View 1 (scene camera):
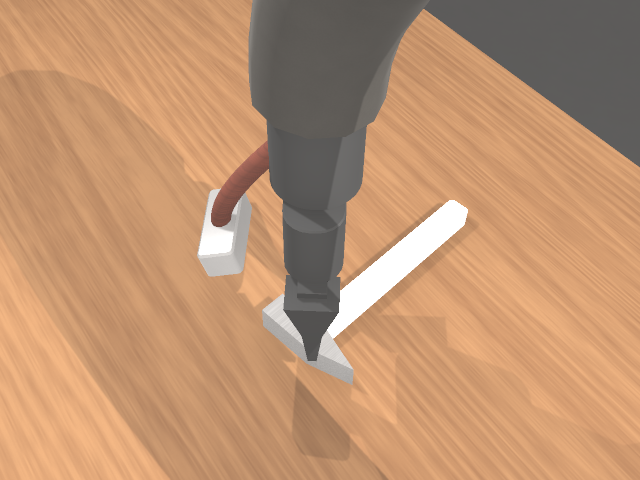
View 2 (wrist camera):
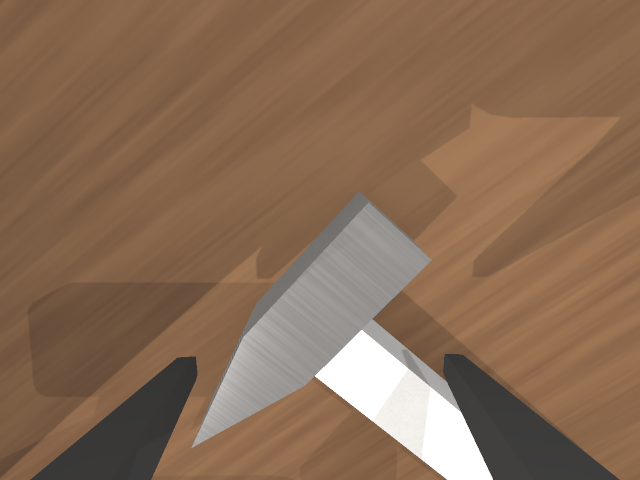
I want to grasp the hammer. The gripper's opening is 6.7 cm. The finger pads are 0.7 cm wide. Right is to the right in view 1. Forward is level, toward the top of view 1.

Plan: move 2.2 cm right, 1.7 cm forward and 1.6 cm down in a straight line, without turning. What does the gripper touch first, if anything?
The hammer
